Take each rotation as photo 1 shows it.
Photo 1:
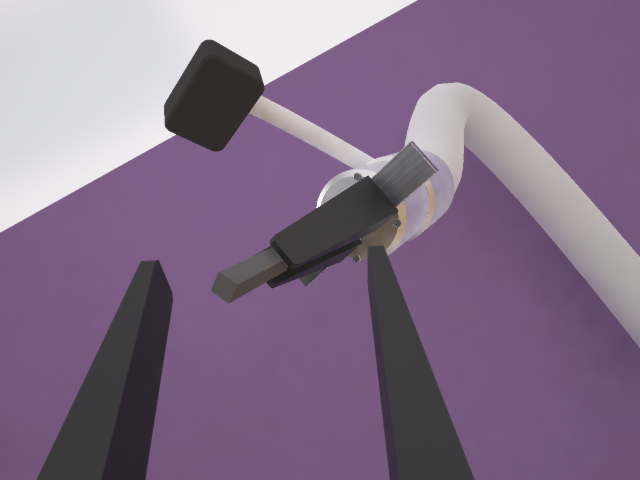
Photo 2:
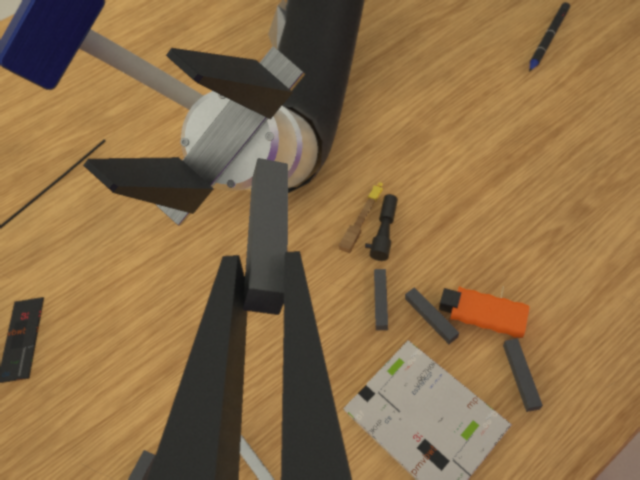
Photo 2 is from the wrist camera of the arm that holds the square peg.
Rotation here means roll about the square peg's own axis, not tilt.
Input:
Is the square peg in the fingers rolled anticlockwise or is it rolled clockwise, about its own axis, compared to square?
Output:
anticlockwise
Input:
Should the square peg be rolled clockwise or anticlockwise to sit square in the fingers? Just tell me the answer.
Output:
clockwise
